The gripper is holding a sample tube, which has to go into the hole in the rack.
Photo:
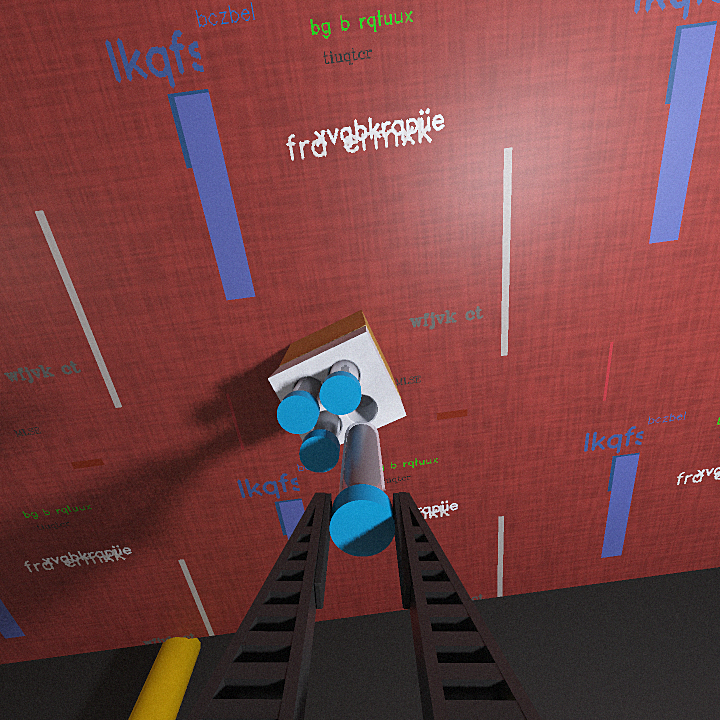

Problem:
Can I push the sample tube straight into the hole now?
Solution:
Yes. It's lined up and straight, so push it straight in.
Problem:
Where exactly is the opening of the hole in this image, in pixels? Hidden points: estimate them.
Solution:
(361, 409)
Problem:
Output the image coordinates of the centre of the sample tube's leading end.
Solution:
(361, 436)
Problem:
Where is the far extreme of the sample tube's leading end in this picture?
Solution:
(361, 450)
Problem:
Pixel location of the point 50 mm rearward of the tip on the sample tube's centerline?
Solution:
(362, 491)
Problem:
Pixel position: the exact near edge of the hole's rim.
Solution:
(361, 395)
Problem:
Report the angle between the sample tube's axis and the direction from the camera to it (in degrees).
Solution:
27°
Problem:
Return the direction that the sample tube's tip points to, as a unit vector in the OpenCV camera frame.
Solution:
[0.01, -0.21, 0.98]
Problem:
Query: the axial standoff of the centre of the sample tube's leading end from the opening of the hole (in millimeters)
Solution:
40 mm
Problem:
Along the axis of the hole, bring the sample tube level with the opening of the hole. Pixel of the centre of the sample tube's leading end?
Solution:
(361, 409)
